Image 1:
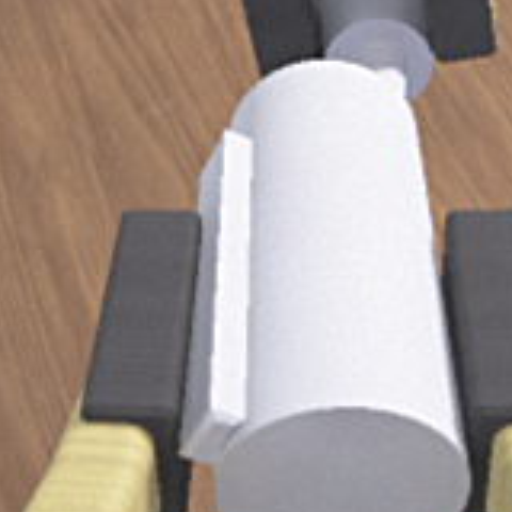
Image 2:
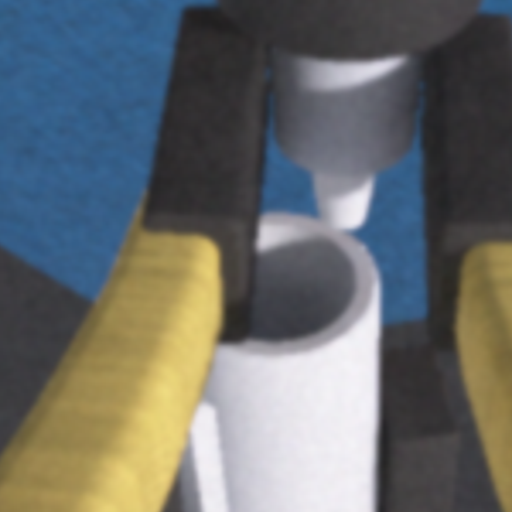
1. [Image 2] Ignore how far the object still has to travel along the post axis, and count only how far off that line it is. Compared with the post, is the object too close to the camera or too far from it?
Too close

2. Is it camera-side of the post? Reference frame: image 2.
Yes.

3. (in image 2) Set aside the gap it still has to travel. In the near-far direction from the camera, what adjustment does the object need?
Move it farther from the camera.

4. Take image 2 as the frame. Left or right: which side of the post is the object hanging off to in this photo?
left

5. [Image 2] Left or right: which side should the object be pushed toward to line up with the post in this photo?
right

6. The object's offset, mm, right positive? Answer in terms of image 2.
-5.8 mm

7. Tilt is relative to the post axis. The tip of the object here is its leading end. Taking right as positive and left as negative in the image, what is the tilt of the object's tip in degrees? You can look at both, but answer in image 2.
-2°

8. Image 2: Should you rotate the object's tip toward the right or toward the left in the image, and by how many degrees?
Toward the right, 2°
